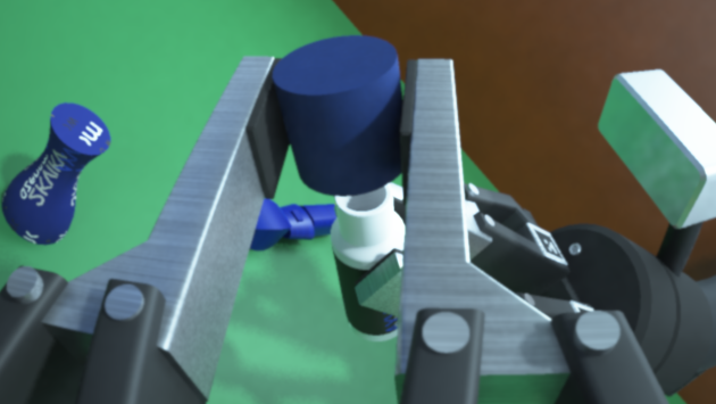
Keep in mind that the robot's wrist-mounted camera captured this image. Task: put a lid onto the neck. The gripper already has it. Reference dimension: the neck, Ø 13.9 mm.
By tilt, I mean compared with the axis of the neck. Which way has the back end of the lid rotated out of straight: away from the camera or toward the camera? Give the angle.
Away from the camera, 8°
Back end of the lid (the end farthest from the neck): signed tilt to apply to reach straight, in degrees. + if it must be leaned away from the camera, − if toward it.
-8°
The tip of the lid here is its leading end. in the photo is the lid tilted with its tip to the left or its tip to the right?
right
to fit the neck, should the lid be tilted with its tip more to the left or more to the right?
left
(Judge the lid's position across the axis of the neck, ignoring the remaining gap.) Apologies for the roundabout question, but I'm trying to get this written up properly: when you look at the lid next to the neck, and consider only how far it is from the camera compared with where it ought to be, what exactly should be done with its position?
Move it farther from the camera
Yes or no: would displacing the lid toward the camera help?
No
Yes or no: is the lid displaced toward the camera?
Yes
